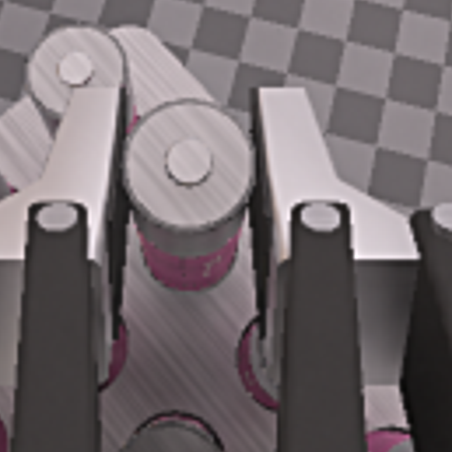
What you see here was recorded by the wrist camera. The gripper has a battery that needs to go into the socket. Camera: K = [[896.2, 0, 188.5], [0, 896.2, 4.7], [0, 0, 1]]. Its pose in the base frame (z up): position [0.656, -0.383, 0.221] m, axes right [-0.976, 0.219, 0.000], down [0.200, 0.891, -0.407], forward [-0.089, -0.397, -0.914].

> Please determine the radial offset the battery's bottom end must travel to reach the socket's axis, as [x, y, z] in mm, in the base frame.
[-0.4, -1.7, 0.0]

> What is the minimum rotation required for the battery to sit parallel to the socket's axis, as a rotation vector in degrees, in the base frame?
[0, 0, 0]

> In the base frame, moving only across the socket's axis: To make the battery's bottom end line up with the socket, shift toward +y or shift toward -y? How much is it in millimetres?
-y, 1.7 mm

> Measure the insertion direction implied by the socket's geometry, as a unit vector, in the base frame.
[0.00, 0.00, -1.00]

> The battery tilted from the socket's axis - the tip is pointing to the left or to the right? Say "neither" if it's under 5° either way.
neither

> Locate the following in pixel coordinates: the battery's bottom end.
[189, 243]

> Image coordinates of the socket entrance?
[189, 244]

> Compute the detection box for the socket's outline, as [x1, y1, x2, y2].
[140, 195, 237, 294]

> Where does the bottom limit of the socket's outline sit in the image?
[189, 294]

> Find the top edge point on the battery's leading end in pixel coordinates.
[189, 197]

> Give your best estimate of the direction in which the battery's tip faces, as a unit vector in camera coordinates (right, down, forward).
[0.00, 0.41, 0.91]

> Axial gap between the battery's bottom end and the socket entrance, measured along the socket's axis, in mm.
Hard to tell from nearly end-on: probably 3 to 23 mm. A look from the side would help.

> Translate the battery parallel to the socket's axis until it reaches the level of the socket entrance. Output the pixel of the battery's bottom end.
[189, 252]
